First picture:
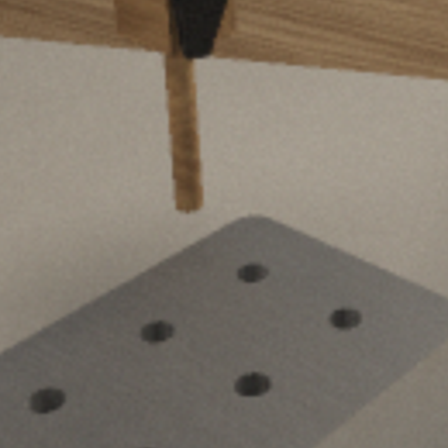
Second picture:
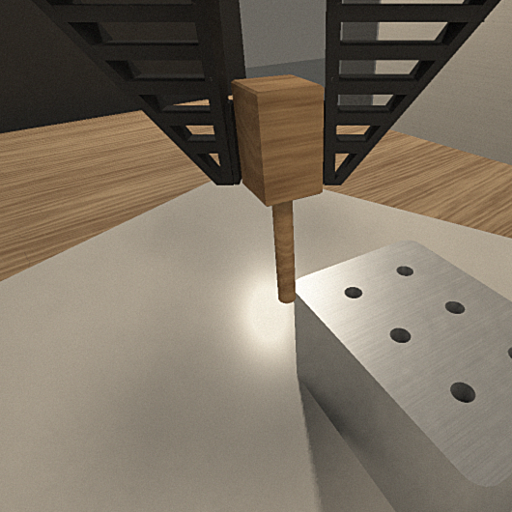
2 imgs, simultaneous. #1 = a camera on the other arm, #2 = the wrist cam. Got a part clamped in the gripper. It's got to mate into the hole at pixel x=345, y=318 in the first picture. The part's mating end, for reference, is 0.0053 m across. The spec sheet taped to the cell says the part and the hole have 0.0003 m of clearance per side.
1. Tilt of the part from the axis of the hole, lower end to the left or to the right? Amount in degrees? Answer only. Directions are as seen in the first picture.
0.0 deg
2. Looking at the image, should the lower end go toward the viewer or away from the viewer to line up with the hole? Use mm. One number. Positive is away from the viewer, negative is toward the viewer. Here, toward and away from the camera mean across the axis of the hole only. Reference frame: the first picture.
-34.3
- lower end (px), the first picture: (189, 205)
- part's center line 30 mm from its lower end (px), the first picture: (179, 61)
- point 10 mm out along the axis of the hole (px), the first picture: (344, 268)
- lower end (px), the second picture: (287, 297)
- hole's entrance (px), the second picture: (404, 270)
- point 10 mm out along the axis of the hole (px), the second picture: (409, 246)
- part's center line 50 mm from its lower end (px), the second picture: (278, 127)
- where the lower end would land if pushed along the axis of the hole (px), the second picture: (287, 307)
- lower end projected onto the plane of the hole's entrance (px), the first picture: (190, 222)
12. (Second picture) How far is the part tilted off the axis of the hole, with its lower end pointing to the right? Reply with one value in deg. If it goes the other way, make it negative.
0.0
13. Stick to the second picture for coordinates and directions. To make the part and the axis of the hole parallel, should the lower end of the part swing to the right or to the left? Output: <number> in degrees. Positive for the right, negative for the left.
0.0
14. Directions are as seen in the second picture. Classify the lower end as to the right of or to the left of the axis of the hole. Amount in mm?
left, 36.8 mm
